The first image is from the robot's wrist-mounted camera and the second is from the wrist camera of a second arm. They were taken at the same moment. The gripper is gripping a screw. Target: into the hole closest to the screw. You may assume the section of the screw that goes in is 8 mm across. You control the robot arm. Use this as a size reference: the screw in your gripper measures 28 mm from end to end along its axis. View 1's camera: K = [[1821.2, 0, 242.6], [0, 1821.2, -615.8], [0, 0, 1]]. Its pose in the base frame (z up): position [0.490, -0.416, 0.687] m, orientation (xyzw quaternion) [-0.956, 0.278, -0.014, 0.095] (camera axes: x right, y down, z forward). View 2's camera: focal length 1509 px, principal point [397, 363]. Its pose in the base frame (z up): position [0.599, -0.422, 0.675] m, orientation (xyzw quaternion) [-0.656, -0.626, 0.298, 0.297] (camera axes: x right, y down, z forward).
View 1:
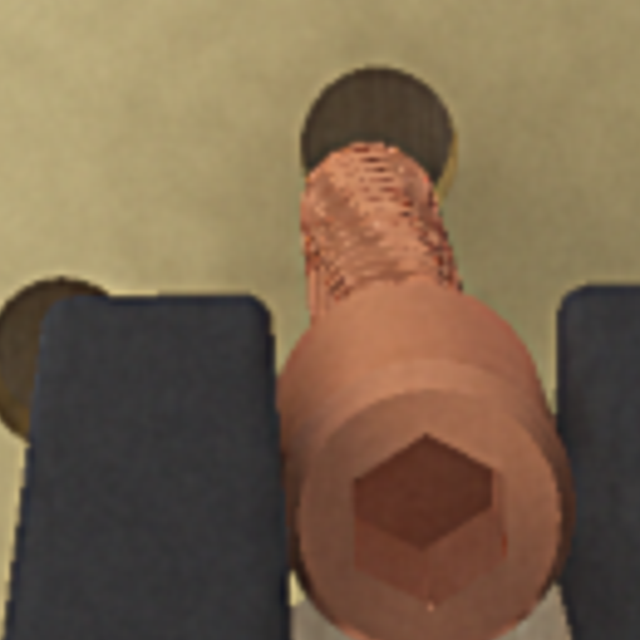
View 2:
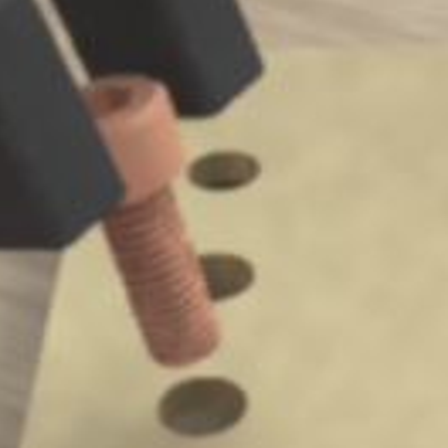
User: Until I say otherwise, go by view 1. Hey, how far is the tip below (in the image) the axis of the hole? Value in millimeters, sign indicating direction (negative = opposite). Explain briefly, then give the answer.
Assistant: Tip at [368, 210], hole at [379, 150]
Gap along the axis ≈ 6.7 mm
Pushed straight in, it lands at [363, 182]
Its miss has a component of 32.4 px toward the bottom of the picture
Scale that way ≈ 17.68 px/mm
Offset = 32.4 / 17.68 = 1.8 mm
Answer: 1.8
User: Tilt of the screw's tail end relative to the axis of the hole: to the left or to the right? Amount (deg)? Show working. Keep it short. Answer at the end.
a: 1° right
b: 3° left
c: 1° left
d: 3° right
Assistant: Tip at [368, 210]
20 mm back along its center line: [407, 410]
If it were straight, that would be at [386, 322]
The difference has a component of 20.3 px to the right
At about 21.98 px/mm, that's 20.3 / 21.98 = 0.9 mm
Its tail end leans asin(0.9 / 20) = 3° that way, so its tip points to the left
Answer: d
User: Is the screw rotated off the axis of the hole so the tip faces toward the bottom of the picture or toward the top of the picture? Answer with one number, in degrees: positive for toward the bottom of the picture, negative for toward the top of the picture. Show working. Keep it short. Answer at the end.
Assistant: Tip at [368, 210]
20 mm back along its center line: [407, 410]
If it were straight, that would be at [386, 322]
The difference has a component of 90.0 px toward the bottom of the picture
At about 23.79 px/mm, that's 90.0 / 23.79 = 3.8 mm
Its tail end leans asin(3.8 / 20) = 11° that way, so its tip points toward the top of the picture
Answer: -11
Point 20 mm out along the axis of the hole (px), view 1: [398, 240]
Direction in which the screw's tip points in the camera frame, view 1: [-0.02, 0.00, 1.00]
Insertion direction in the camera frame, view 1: [0.03, 0.19, 0.98]
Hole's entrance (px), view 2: [202, 405]
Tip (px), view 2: [186, 345]
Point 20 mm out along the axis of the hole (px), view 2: [181, 250]
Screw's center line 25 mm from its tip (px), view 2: [109, 133]
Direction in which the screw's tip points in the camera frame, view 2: [0.21, 0.78, 0.59]
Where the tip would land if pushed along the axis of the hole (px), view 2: [193, 394]
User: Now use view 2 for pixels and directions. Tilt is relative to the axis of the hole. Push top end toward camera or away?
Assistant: toward
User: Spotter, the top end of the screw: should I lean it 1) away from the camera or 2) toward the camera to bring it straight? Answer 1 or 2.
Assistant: 2
